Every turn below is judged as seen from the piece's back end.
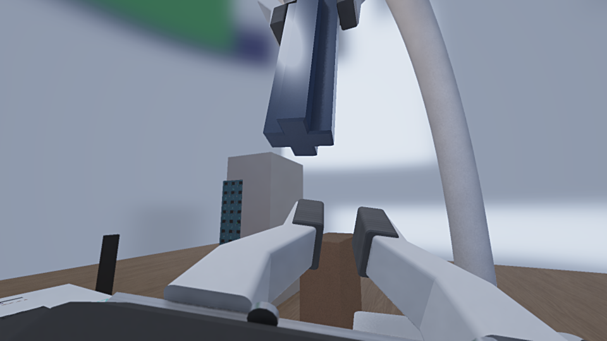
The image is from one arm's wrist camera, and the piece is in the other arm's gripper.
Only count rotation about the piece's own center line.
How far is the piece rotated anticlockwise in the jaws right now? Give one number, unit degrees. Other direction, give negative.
8
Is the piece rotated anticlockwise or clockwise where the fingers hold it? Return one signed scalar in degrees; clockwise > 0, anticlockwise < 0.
-8
